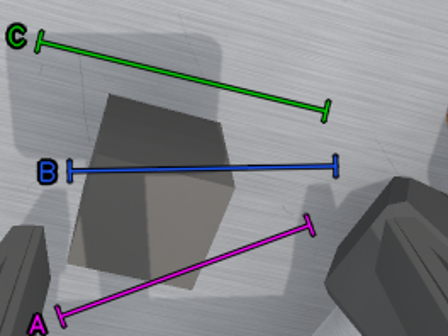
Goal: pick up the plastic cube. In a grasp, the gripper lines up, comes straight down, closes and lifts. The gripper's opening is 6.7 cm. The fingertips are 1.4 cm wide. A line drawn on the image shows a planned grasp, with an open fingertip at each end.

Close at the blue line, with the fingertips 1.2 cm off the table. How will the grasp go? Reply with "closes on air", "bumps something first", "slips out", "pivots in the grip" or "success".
success
